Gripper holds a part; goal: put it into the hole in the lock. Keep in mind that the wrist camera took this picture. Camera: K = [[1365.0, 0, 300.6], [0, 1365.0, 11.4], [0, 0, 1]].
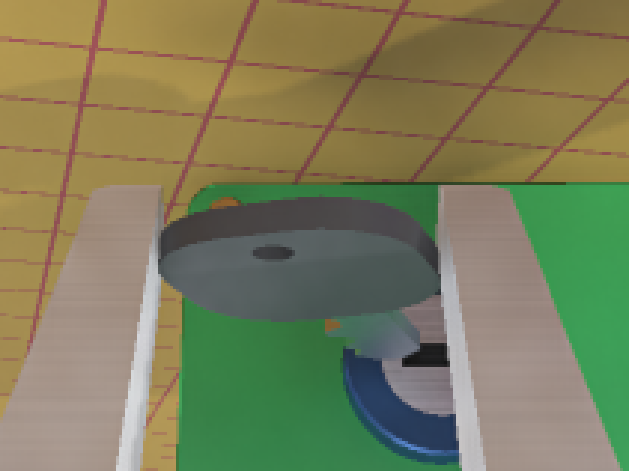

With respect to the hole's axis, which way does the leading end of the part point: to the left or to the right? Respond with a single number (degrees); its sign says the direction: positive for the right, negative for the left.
19
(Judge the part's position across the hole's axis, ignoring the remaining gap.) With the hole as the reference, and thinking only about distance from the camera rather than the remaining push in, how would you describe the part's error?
Closer to the camera than the target
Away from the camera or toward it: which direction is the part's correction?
Away from the camera.
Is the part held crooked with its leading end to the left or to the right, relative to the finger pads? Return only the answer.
Right
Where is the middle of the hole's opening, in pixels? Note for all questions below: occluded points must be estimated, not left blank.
(440, 354)
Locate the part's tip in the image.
(391, 350)
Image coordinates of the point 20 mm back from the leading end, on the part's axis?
(337, 298)
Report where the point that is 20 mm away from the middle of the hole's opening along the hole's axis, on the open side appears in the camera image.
(457, 305)
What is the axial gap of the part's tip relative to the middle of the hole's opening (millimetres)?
4.8
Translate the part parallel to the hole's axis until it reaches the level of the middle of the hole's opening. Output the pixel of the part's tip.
(389, 360)
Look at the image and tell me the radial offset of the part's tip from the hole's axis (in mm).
6.2
